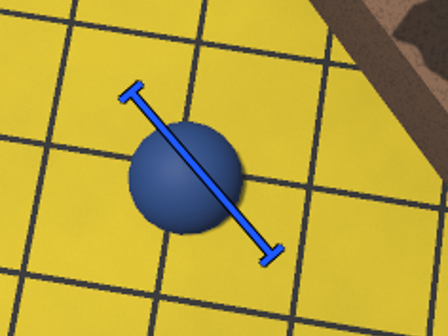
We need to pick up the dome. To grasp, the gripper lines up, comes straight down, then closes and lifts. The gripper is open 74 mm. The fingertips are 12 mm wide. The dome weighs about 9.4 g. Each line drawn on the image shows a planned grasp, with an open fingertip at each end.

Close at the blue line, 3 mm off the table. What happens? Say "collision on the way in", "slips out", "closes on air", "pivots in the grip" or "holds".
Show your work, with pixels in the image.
Open fingertips: (131, 91) and (271, 255)
Way in: clear.
The fingers overlap it by 16 mm from their tips.
Width at the pads: 38 mm
Once gripped, the pads press on it about 15° from head-on.
Weight: about 9.4 g
Center of mass: (186, 173), 5 mm horizontally from the middle of where it's gripped
The pads can hold that.
Answer: holds
